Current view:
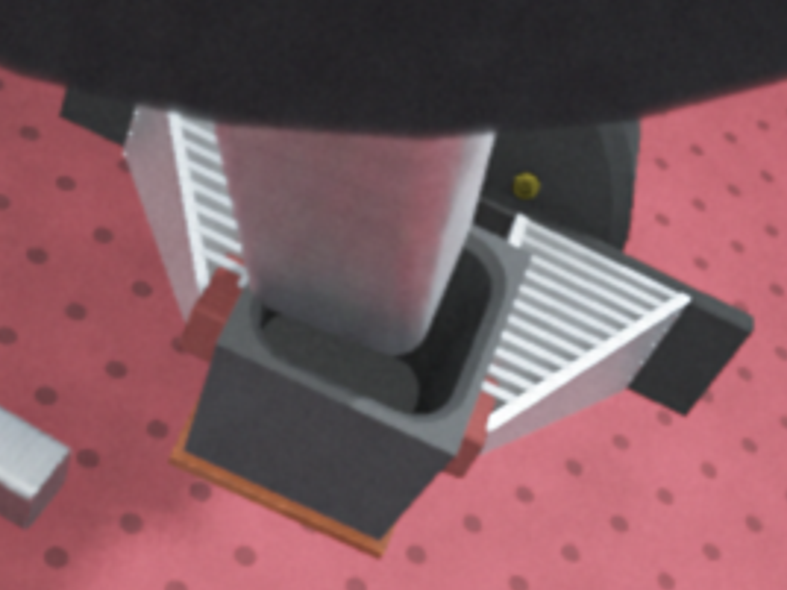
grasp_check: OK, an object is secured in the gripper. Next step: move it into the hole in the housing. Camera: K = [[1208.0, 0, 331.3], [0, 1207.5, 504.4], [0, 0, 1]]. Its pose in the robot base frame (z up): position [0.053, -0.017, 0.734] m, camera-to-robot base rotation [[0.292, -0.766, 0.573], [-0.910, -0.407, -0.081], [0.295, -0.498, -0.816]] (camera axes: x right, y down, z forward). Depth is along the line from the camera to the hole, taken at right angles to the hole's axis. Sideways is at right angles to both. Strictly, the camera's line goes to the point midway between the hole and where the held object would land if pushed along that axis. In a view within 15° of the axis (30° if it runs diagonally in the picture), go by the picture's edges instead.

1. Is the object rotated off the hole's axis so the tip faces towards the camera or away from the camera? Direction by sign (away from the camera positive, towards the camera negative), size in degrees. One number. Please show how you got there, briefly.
Tip at [360, 248]
30 mm back along its center line: [364, 142]
If it were straight, that would be at [430, 102]
The difference has a component of 57.9 px towards the camera
At about 7.56 px/mm, that's 57.9 / 7.56 = 7.7 mm
Its tail end leans asin(7.7 / 30) = 15° that way, so its tip points away from the camera
Answer: 15

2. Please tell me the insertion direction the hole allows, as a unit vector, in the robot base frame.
[0.21, 0.00, -0.98]

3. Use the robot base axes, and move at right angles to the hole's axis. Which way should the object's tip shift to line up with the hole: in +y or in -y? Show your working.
Move right ≈ 5.4 mm, along [-0.06, -1.00, -0.01]
Move away from the camera ≈ -2.1 mm, along [0.98, -0.06, 0.21]
y: 5.4 × -1.0 + -2.1 × -0.06 = -5.3 mm
Answer: -y

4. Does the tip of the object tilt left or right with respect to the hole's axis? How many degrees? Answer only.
right, 8 deg

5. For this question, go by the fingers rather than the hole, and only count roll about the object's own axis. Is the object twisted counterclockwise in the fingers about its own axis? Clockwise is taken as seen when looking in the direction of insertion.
no

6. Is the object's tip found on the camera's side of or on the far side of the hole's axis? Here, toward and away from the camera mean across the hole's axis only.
far side

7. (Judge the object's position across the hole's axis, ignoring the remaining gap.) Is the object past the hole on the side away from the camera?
Yes

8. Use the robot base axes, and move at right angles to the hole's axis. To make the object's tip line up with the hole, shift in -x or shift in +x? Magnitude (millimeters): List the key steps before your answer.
Move right ≈ 5.4 mm, along [-0.06, -1.00, -0.01]
Move away from the camera ≈ -2.1 mm, along [0.98, -0.06, 0.21]
x: 5.4 × -0.06 + -2.1 × 0.98 = -2.4 mm
Answer: -x, 2.4 mm

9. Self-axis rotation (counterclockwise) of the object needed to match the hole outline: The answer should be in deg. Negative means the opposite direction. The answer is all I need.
0
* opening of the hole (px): [382, 296]
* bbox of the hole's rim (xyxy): [246, 173, 507, 426]
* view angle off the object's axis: 21 deg
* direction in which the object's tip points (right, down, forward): [0.01, 0.16, 0.99]
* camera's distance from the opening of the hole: 16.2 cm
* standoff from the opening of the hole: 4.3 mm
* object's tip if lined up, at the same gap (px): [391, 280]
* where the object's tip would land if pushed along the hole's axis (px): [352, 265]
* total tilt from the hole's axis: 17 deg
